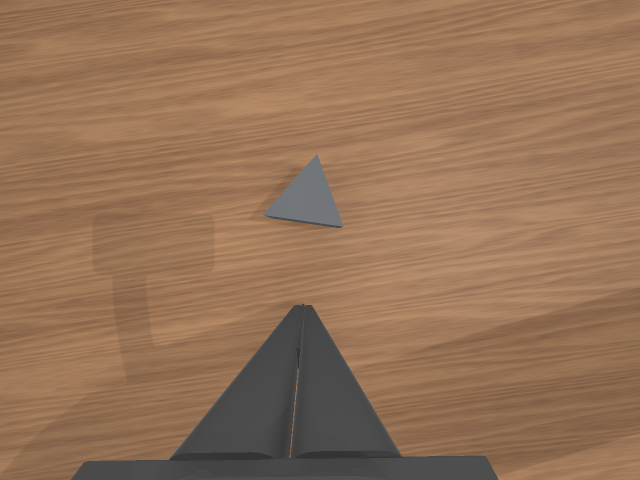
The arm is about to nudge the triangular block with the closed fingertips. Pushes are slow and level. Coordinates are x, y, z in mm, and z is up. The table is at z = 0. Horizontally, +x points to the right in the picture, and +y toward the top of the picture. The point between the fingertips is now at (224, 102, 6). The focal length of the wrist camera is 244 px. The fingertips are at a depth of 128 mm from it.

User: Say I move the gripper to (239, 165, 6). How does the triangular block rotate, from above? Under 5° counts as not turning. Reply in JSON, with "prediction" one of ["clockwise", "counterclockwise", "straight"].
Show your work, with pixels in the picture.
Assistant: The push goes from (303, 313) to (332, 193).
In the picture, it goes mostly up.
The center of mass is at (309, 202).
The push's line passes right of the center of mass.
Pushing up, right of the center of mass, turns it counterclockwise.
Answer: {"prediction": "counterclockwise"}
